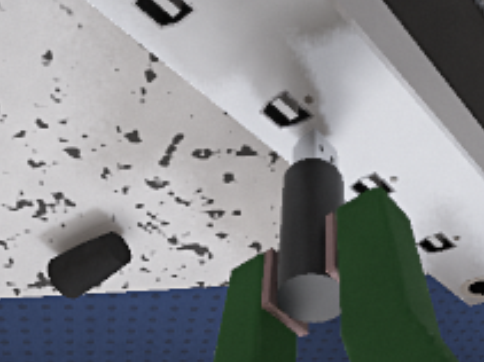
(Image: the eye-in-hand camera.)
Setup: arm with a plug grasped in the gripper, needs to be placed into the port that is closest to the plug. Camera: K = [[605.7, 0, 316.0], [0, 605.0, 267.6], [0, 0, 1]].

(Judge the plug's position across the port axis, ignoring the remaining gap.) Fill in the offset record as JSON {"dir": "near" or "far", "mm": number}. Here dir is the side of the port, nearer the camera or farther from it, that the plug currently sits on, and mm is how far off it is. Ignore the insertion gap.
{"dir": "far", "mm": 7.1}
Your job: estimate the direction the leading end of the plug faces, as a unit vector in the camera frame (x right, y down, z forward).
[0.00, -0.72, 0.70]
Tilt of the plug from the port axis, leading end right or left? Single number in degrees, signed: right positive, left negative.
-1
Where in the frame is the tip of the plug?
x=313, y=147
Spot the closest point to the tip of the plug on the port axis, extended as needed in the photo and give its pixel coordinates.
x=283, y=123
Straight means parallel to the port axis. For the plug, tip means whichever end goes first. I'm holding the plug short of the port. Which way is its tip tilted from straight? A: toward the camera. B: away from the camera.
B
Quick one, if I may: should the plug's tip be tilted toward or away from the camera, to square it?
Toward
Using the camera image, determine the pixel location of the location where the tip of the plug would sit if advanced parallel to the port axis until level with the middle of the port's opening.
x=314, y=136
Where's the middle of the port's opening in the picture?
x=284, y=112
